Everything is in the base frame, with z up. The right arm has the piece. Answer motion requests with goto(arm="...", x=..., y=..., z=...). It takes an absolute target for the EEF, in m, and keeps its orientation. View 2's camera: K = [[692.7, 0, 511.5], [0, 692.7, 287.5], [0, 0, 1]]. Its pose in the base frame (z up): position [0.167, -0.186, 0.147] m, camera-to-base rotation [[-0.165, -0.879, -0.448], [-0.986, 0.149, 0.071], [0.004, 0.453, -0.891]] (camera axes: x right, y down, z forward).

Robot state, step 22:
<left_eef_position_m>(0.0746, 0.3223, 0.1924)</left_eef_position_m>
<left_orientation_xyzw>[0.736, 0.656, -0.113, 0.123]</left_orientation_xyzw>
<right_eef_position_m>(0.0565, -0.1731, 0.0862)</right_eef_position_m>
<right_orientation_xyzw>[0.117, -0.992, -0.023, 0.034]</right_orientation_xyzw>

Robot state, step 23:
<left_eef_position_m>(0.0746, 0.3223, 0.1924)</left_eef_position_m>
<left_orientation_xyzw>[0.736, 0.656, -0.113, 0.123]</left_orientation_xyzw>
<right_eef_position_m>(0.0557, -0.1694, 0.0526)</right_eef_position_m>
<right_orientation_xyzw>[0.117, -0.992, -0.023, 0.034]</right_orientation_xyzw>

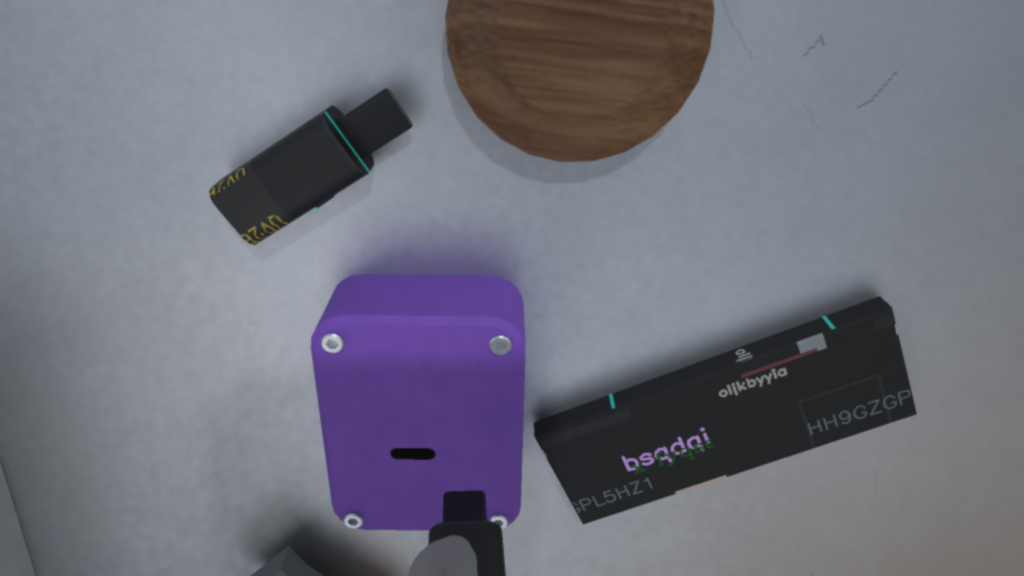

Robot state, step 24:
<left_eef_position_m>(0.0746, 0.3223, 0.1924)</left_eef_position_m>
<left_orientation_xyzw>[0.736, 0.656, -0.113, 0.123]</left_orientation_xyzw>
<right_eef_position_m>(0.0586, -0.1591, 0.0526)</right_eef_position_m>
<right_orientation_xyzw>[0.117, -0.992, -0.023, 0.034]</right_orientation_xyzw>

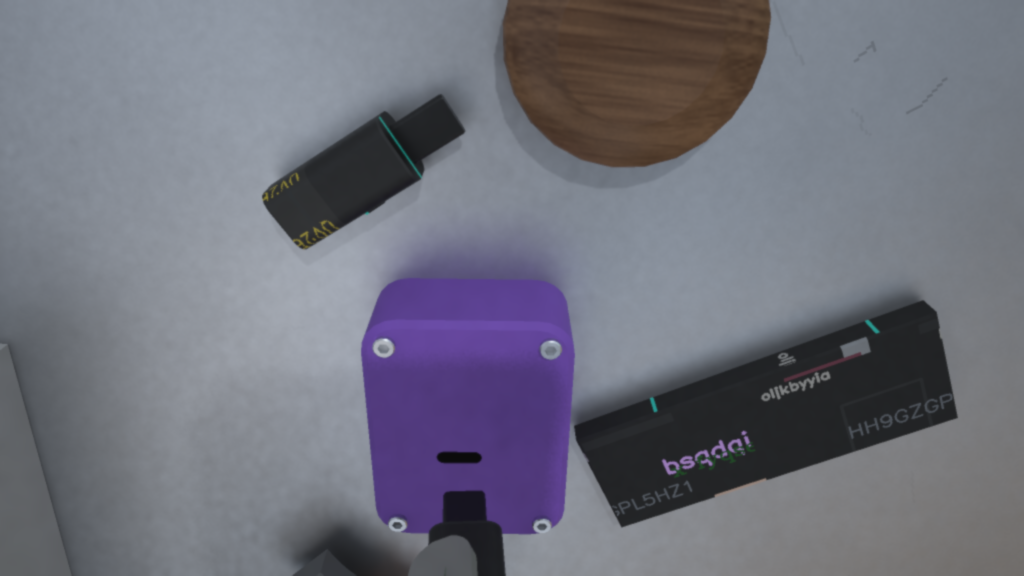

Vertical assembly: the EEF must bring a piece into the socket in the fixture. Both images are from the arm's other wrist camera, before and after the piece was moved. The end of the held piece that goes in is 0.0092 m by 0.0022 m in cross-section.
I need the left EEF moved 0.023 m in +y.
goto(arm="left", x=0.0746, y=0.3453, z=0.1924)
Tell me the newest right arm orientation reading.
[0.117, -0.992, -0.023, 0.034]
